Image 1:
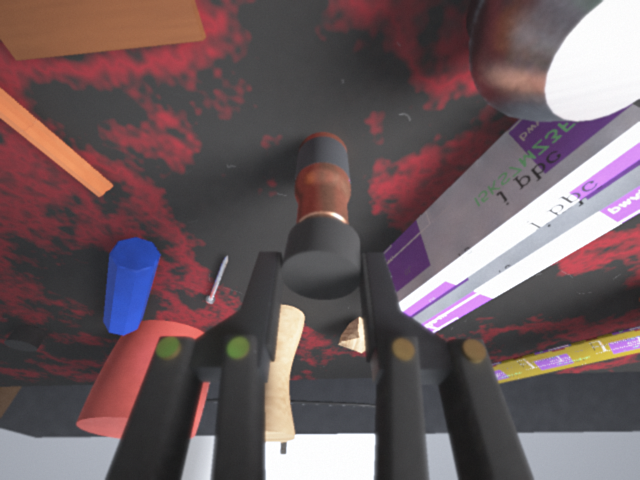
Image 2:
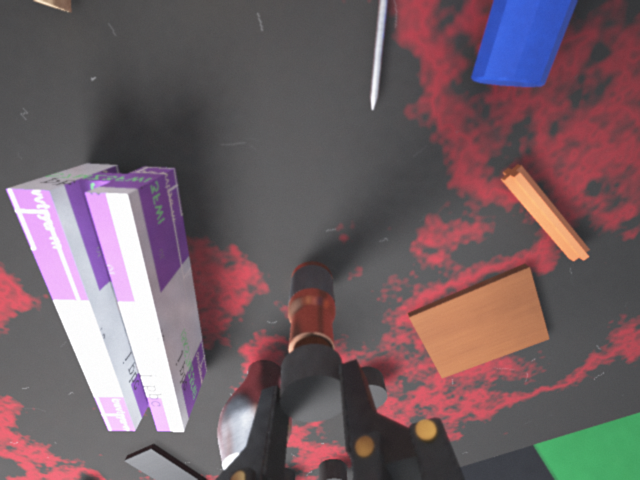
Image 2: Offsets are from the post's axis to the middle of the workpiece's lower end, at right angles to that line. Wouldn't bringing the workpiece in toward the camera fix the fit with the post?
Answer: Yes
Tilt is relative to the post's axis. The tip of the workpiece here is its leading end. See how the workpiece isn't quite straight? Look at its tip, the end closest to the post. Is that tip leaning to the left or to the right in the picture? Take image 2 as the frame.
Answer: Left
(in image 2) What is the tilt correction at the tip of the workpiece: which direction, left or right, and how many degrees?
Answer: Right, 4°
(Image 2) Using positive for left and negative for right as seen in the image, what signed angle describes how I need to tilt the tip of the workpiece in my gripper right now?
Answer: -4°
